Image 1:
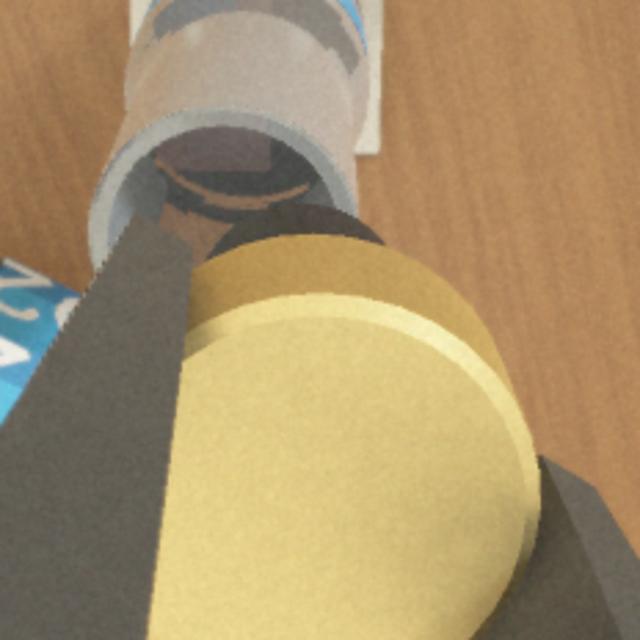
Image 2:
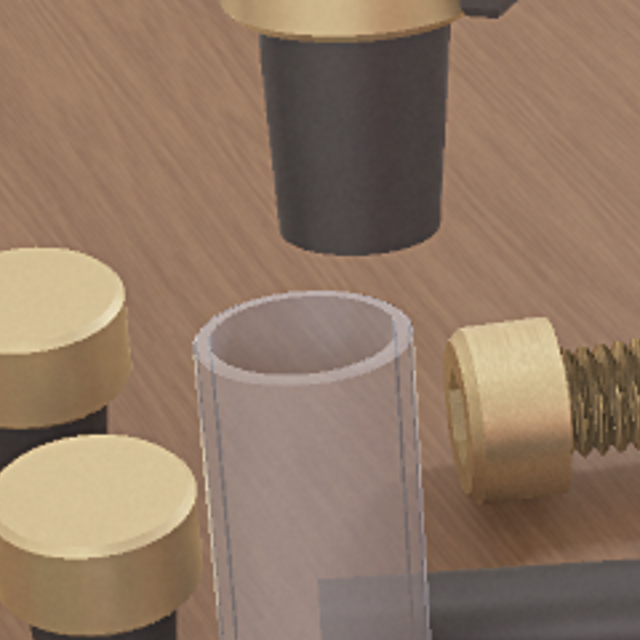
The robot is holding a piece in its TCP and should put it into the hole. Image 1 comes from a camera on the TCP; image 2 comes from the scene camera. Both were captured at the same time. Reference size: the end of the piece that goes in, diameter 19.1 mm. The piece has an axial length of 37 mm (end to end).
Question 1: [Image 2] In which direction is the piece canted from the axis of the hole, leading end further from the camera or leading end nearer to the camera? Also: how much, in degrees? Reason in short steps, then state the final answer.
If it were straight, the piece would be seen about 67° from end-on
It's seen about 69° from end-on
Its tail end leans 69 - 67 = 2° further from the camera, so its leading end points nearer to the camera
=> nearer, 2°

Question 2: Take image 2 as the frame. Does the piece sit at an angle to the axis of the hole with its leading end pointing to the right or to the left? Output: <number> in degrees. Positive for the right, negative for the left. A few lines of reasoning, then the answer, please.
Leading end at [359, 225]
20 mm back along its center line: [354, 38]
If it were straight, that would be at [347, 40]
The difference has a component of 6.6 px to the right
At about 9.97 px/mm, that's 6.6 / 9.97 = 0.7 mm
Its tail end leans asin(0.7 / 20) = 2° that way, so its leading end points to the left
=> -2

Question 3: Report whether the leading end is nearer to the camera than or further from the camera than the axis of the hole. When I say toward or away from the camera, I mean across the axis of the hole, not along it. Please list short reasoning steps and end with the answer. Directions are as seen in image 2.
Image 2: leading end at [359, 225], hole at [302, 334]
Image 1: leading end at [300, 304], hole at [224, 238]
Let g be the gap along the axis, d the offset away from image 2's camera, and s the offset to the right in image 2
s ≈ 6.7 mm
In image 2 it looks 10.7 mm out along the axis: 0.91 g + 0.41 d = 10.7
In image 1 it looks 4.2 mm out along the axis: 0.32 g - 0.95 d - 0.04 s = 4.2
Solving: g = 12.0 mm, d = -0.6 mm
=> nearer
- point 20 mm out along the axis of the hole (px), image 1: [210, 323]
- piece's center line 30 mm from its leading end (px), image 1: [313, 461]
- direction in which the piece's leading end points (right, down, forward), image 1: [-0.04, -0.25, 0.97]
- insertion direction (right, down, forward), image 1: [0.00, -0.27, 0.96]
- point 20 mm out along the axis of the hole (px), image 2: [289, 156]
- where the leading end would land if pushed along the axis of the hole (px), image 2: [366, 332]
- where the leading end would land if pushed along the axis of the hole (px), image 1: [301, 254]
